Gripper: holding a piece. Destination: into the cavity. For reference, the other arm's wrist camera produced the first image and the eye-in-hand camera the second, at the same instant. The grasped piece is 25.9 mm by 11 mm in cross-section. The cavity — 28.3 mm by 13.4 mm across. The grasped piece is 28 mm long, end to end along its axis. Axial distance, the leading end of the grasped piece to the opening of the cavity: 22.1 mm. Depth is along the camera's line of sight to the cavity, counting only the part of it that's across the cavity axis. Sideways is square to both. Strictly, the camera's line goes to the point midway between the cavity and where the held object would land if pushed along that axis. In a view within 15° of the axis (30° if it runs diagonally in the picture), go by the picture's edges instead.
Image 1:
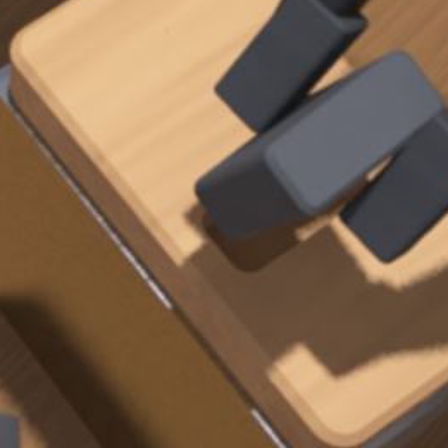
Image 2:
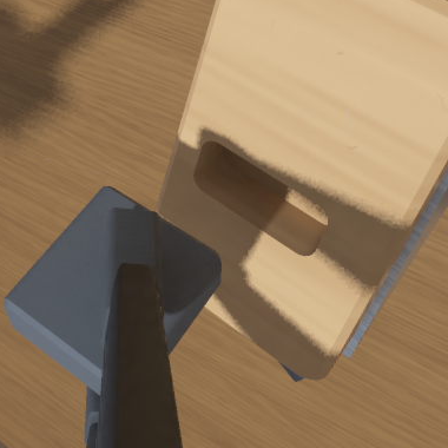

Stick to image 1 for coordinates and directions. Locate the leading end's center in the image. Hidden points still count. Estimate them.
(271, 167)

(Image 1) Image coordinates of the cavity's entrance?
(286, 203)

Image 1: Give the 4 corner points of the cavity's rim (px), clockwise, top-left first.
(193, 218), (325, 129), (378, 188), (245, 280)

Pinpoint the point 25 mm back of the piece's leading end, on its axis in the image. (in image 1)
(347, 134)

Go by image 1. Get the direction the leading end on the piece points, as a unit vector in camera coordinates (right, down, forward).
[-0.16, 0.14, 0.98]

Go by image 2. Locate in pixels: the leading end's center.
(163, 230)

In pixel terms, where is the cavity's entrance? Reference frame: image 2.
(257, 197)

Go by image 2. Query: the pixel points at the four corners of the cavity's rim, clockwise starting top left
(205, 135), (332, 214), (309, 262), (190, 183)

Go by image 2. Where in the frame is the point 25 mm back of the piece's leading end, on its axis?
(74, 341)

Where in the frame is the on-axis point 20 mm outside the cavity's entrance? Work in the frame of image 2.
(202, 252)

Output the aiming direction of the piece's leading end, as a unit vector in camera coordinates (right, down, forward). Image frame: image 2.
[0.61, -0.61, 0.49]

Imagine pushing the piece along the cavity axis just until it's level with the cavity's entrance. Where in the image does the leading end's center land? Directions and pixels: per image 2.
(225, 173)

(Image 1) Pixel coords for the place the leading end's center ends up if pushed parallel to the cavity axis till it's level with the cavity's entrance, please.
(246, 223)

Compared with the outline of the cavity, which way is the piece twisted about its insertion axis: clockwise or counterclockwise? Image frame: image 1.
It's twisted counterclockwise.

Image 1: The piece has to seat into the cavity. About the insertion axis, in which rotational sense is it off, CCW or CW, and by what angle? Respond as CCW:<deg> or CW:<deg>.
CCW:4

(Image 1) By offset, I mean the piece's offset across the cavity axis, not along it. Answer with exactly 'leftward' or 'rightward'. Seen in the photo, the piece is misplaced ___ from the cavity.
leftward

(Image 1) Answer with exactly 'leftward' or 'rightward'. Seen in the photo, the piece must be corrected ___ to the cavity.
rightward

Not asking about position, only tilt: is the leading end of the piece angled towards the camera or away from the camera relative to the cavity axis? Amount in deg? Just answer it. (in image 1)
away, 7°

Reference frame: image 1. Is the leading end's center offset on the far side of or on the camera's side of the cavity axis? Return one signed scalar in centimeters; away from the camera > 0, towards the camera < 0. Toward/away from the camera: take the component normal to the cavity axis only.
-0.62

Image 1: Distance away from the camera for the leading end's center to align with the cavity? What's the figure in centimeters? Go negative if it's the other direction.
0.62

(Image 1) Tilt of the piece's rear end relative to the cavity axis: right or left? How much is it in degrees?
right, 17°

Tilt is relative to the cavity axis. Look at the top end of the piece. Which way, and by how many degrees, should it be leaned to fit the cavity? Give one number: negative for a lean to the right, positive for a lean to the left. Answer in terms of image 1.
+17°
